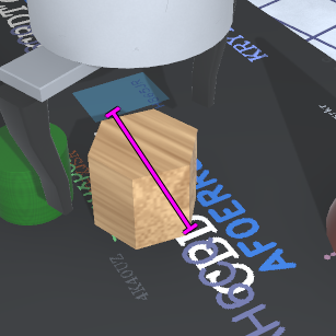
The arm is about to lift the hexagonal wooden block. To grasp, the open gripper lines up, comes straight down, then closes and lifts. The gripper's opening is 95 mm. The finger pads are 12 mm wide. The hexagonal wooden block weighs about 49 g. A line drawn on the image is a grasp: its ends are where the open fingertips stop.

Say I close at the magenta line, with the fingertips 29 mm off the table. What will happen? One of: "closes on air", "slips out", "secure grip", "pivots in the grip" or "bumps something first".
secure grip
